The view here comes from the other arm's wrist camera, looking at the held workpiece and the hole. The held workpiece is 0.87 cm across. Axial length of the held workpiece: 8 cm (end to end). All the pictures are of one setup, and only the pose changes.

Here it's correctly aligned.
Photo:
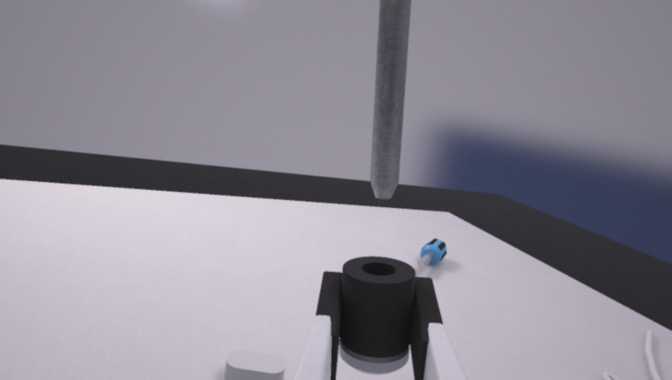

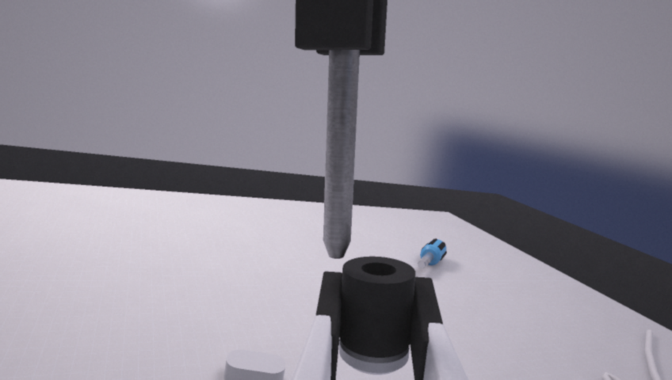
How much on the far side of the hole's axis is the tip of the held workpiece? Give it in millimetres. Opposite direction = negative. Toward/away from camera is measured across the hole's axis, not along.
-1.8
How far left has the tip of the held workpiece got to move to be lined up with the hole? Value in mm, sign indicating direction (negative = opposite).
-13.5
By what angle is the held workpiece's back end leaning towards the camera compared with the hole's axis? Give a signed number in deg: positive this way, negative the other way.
0

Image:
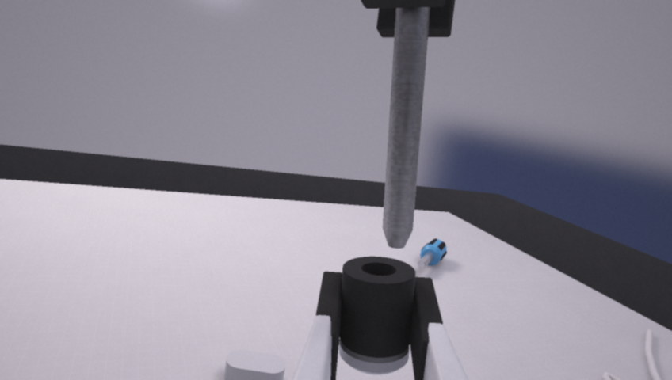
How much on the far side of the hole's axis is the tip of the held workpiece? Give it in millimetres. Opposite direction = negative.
-9.0
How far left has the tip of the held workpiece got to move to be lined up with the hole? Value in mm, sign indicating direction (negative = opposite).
4.8
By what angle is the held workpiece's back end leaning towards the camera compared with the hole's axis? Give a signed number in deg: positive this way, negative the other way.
0

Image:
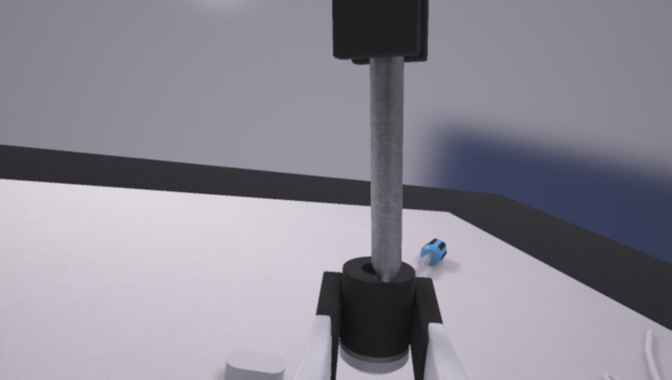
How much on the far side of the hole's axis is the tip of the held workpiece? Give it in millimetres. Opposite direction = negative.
-10.7
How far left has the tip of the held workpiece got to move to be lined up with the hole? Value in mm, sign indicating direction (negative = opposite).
2.5
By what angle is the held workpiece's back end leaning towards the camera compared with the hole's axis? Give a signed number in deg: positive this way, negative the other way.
4
